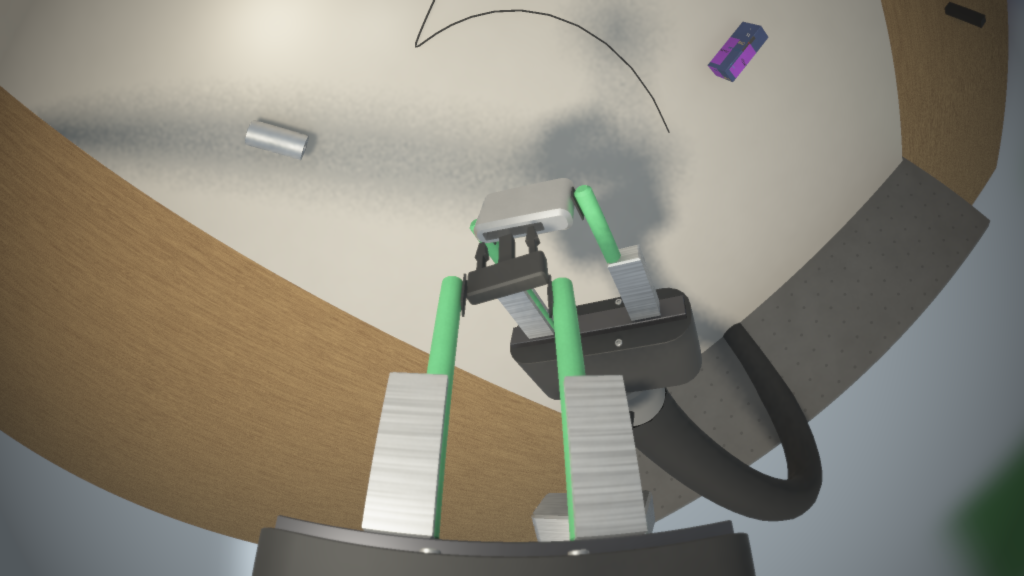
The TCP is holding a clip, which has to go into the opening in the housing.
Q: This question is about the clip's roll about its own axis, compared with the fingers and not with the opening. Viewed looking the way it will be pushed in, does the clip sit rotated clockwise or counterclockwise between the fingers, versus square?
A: counterclockwise
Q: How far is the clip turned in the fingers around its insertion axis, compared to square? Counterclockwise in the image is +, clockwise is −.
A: 23°
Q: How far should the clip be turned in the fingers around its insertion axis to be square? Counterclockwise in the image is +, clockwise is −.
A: -23°
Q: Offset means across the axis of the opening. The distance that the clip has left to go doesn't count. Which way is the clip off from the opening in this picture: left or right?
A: left
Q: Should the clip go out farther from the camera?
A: Yes
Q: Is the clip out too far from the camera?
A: No
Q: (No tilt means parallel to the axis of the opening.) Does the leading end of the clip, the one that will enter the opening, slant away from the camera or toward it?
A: away
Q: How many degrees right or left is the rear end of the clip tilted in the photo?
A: 8° right.
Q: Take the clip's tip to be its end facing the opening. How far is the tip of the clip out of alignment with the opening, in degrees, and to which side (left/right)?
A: 8 degrees, left
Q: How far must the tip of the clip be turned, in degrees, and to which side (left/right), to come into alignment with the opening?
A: 8 degrees, right
